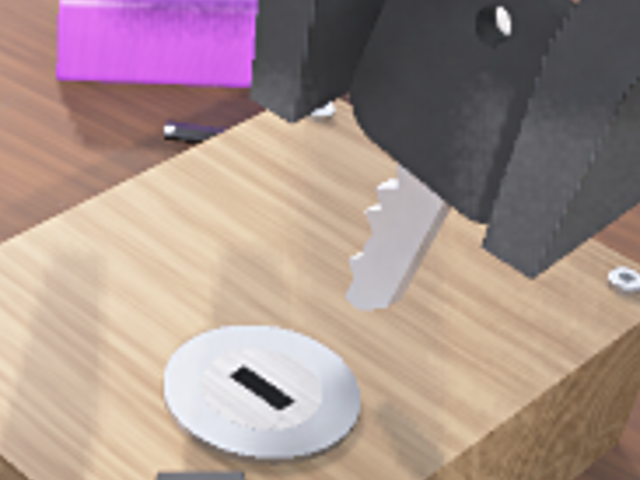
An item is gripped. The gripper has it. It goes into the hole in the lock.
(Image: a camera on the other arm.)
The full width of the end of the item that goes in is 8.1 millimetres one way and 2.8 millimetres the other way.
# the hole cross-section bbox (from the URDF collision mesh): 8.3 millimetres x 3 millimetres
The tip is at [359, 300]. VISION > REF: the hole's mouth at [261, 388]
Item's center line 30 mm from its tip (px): [467, 90]
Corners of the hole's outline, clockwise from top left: [227, 375], [244, 365], [297, 401], [279, 412]
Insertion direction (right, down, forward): [-0.03, 0.68, 0.73]
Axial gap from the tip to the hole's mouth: 6 mm
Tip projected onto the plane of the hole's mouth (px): [350, 339]

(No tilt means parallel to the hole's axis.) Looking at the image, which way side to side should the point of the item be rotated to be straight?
Right

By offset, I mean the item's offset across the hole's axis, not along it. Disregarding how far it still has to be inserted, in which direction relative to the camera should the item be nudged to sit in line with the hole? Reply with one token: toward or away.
toward

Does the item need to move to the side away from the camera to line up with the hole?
No

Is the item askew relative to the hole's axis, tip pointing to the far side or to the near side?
Far side

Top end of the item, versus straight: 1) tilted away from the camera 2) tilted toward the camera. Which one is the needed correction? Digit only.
1
